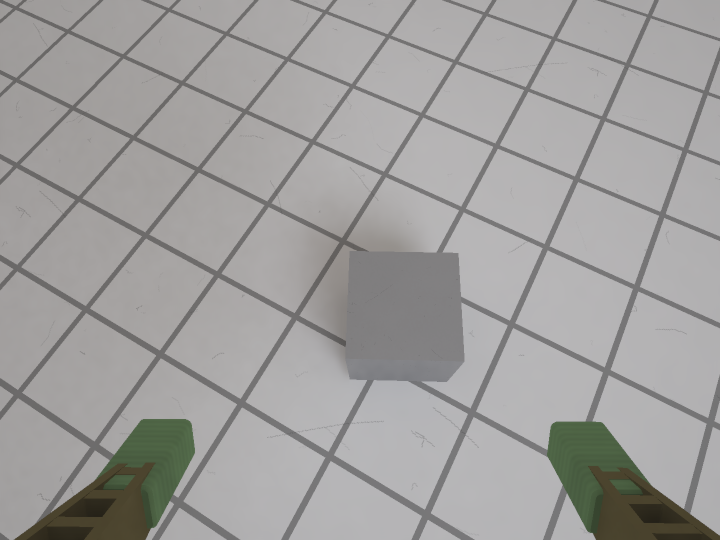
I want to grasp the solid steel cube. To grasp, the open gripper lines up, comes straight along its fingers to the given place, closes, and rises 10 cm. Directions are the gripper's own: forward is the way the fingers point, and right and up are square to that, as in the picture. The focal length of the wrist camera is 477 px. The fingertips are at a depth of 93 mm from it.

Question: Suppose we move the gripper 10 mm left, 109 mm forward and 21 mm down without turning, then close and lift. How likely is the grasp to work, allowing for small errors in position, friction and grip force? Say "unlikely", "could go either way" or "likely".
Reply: unlikely

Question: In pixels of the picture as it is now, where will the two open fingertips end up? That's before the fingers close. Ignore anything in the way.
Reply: [265, 318] and [426, 319]

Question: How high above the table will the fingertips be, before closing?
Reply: 18 mm
